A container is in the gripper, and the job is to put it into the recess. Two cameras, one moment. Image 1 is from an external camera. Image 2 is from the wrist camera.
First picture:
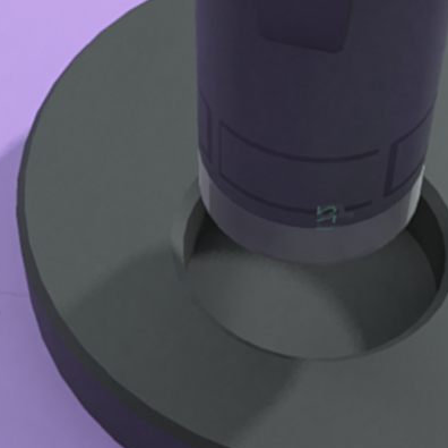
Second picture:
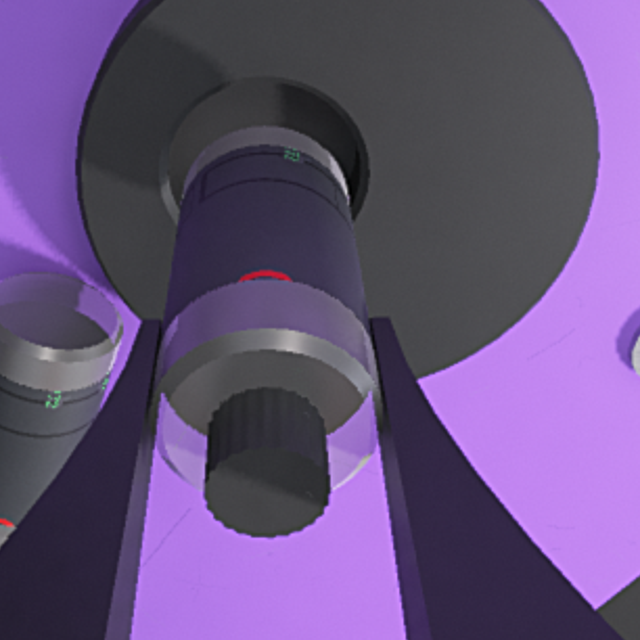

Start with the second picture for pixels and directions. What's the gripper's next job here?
It's lined up and straight, so push it straight in.
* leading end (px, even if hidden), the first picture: (309, 184)
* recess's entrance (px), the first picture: (315, 238)
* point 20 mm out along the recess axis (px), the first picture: (322, 157)
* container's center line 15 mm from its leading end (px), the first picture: (314, 118)
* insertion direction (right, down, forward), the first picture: [-0.04, 0.65, 0.76]
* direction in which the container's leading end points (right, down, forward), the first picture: [-0.04, 0.65, 0.76]
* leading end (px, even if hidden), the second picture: (265, 197)
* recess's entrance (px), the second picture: (264, 177)
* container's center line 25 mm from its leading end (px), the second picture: (265, 261)
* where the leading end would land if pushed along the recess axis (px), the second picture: (264, 170)
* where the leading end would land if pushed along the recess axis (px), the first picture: (305, 236)
